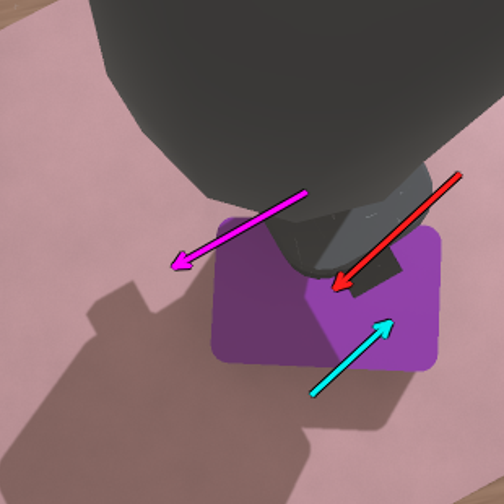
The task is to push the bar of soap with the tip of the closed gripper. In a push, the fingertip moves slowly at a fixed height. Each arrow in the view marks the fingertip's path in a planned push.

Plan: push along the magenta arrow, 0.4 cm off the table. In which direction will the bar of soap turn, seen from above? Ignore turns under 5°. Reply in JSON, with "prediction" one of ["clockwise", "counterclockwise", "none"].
{"prediction": "counterclockwise"}

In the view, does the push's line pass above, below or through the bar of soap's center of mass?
Above it

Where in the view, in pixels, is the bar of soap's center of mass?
(325, 293)
